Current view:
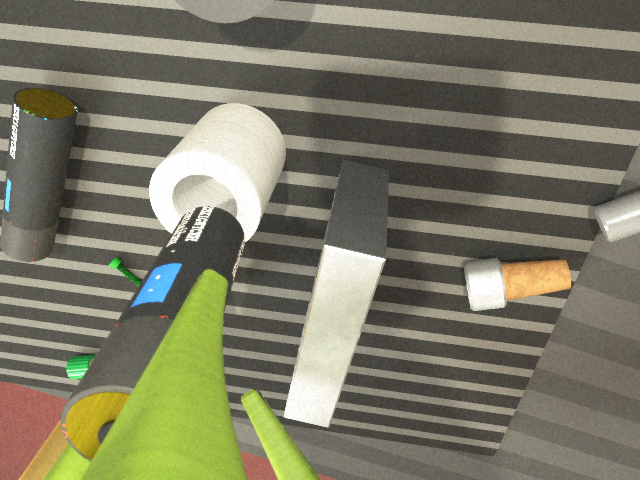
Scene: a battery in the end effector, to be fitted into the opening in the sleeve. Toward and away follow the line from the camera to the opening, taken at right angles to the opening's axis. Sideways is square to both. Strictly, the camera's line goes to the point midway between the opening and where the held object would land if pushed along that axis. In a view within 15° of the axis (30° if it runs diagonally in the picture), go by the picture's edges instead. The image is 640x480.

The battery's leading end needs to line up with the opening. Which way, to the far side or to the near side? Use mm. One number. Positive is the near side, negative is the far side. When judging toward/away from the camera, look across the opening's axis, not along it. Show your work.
Leading end at [211, 237], opening at [204, 204]
Gap along the axis ≈ 9.8 mm
Pushed straight in, it lands at [221, 217]
Its miss has a component of 2.8 px to the far side
Scale that way ≈ 2.85 px/mm
Offset = 2.8 / 2.85 = 1.0 mm
Answer: 1.0

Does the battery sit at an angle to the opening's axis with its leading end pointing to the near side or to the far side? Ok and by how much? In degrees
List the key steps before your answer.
If it were straight, the battery would be seen about 40° from end-on
It's seen about 30° from end-on
Its rear end leans 40 - 30 = 10° to the near side, so its leading end points to the far side
Answer: 10° to the far side

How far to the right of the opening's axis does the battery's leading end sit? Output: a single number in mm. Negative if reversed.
5.9

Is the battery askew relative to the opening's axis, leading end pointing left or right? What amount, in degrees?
2° left

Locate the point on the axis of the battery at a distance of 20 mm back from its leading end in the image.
[193, 276]

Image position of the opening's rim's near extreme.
[218, 180]

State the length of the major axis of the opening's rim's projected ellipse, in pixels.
69

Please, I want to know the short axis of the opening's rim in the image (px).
54

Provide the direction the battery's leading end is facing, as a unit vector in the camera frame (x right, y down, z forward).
[0.01, -0.46, 0.89]

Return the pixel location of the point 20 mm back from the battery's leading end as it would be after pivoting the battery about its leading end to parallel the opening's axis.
[184, 284]
